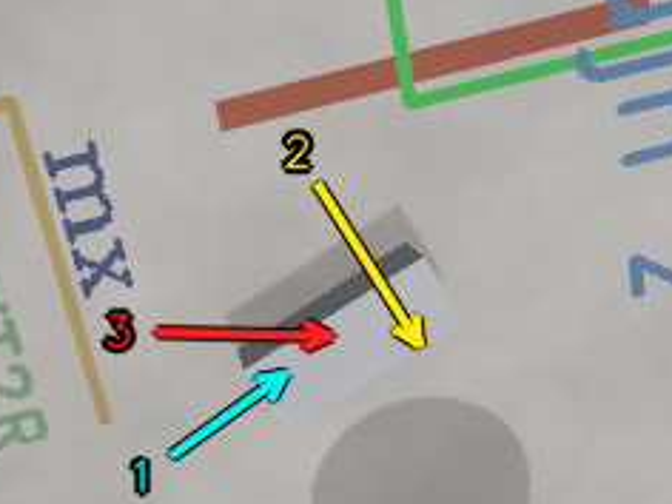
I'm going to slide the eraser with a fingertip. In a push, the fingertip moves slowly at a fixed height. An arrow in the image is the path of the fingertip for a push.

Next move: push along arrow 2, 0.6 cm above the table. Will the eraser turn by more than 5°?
Yes.
